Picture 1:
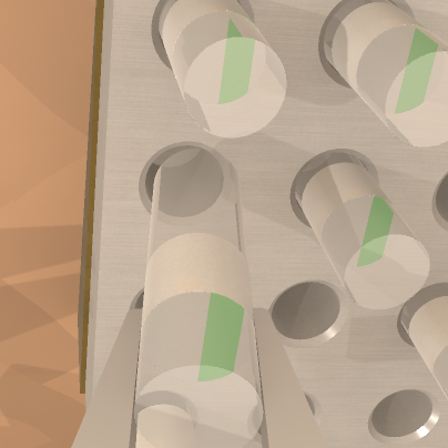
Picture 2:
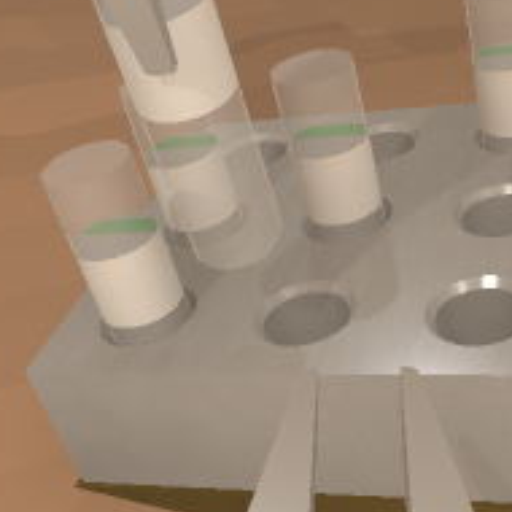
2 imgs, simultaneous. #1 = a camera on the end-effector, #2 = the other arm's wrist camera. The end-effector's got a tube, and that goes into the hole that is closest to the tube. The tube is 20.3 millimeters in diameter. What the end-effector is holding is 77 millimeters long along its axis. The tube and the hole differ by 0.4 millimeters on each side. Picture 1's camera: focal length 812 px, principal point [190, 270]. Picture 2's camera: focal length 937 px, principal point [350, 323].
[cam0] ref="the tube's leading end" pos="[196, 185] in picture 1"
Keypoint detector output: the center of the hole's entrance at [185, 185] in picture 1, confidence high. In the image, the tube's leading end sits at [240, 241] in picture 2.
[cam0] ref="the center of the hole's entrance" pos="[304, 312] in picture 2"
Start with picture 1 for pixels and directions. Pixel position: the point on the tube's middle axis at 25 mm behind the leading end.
[197, 241]
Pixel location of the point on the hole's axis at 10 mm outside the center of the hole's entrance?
[190, 202]
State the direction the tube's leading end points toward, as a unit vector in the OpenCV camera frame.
[0.00, -0.55, 0.83]
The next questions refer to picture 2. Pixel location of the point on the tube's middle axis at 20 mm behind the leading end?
[214, 169]
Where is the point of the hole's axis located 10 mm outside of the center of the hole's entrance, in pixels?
[294, 277]
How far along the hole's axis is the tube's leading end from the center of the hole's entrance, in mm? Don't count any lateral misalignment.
20.9 mm
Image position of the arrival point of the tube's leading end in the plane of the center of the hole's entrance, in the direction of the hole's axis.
[263, 315]
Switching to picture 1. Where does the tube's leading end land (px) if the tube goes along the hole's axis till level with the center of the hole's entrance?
[185, 150]
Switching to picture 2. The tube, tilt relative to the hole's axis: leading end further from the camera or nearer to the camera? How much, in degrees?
7.9° further
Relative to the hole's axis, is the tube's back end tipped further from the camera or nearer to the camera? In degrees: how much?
7.9° nearer
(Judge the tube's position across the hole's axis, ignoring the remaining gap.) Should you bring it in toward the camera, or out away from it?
In toward the camera
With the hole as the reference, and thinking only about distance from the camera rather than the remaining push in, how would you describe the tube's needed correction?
Closer to the camera
